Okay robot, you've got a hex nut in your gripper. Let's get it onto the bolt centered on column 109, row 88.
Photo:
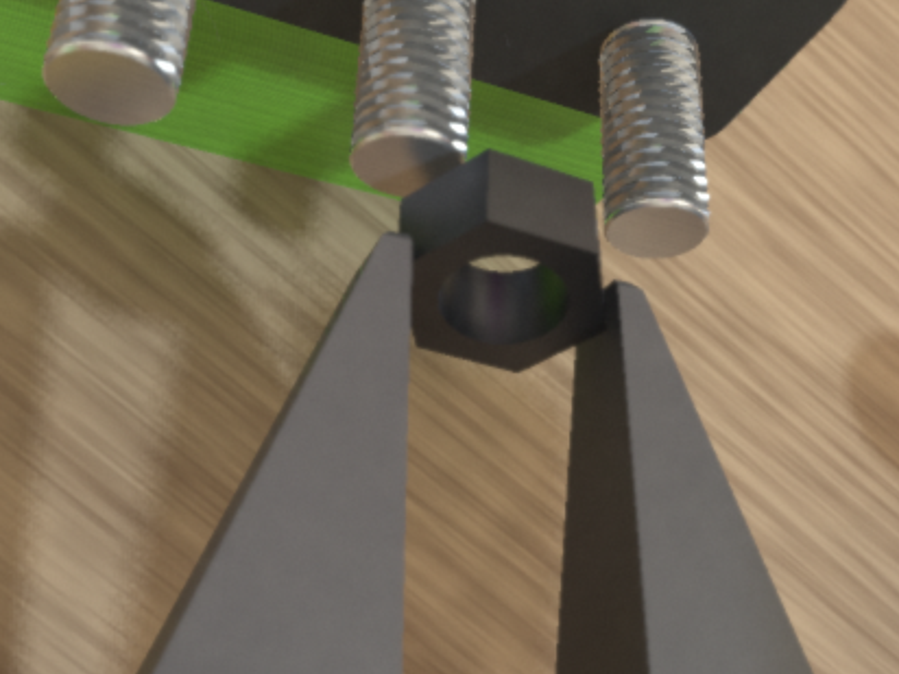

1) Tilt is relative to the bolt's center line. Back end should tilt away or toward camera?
away

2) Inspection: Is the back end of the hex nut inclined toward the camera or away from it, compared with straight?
The back end is inclined 13° toward the camera.

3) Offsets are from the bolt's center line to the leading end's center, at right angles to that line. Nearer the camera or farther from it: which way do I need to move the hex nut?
Nearer the camera.

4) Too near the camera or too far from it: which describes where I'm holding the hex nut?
Too far from it.

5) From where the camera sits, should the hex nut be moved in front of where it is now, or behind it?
in front

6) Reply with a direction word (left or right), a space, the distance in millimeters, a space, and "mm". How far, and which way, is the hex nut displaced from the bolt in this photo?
right 38.3 mm
